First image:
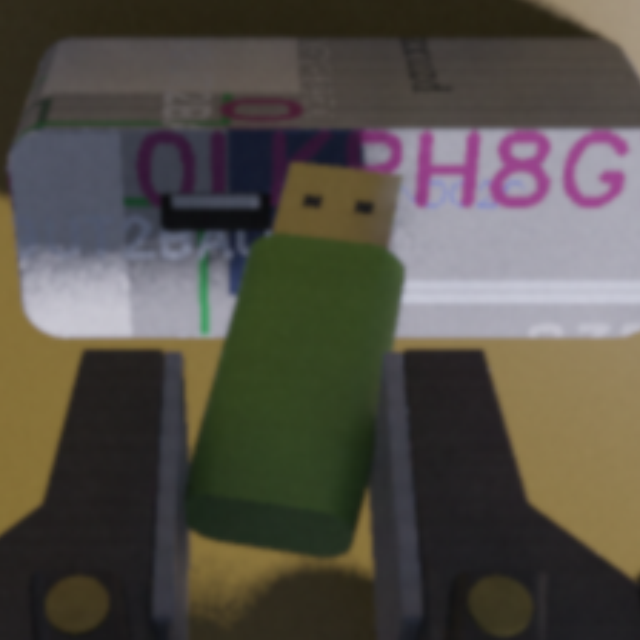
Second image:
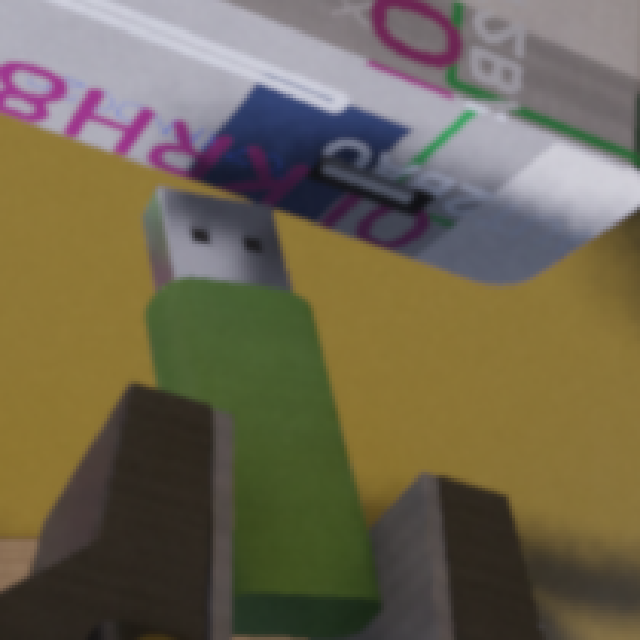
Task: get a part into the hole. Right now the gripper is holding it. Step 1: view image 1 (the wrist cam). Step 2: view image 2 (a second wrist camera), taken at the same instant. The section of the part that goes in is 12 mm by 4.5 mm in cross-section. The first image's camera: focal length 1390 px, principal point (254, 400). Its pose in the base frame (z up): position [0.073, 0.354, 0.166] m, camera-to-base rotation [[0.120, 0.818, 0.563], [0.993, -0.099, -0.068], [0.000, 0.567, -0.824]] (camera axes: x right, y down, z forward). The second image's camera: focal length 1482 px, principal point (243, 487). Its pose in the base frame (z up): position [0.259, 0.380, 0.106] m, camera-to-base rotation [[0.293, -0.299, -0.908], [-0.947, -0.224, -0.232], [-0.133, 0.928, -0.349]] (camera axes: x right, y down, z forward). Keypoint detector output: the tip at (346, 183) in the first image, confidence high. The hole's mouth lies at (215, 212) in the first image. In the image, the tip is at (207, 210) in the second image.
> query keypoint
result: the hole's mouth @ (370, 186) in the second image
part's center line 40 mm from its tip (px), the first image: (274, 491)
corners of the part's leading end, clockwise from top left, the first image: (290, 160), (404, 173), (402, 205), (290, 192)
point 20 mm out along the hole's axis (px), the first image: (211, 304)
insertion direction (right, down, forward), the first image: [0.00, -0.57, 0.82]
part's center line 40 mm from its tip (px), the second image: (285, 576)
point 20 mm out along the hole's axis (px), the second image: (348, 374)
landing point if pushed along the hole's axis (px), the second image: (214, 166)
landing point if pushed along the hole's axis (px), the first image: (344, 163)

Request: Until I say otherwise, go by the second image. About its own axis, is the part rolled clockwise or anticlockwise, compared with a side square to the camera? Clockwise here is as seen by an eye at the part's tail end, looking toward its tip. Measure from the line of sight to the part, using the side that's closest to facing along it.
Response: clockwise

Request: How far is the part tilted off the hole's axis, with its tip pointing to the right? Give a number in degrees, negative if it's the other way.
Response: -17

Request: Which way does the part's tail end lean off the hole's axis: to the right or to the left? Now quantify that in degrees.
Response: right, 17°

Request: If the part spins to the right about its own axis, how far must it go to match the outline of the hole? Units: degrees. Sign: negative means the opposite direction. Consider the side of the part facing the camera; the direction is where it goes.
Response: 0

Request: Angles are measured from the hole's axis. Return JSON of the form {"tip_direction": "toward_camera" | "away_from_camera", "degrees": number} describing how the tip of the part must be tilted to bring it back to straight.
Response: {"tip_direction": "toward_camera", "degrees": 12}

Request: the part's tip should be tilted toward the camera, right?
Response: yes
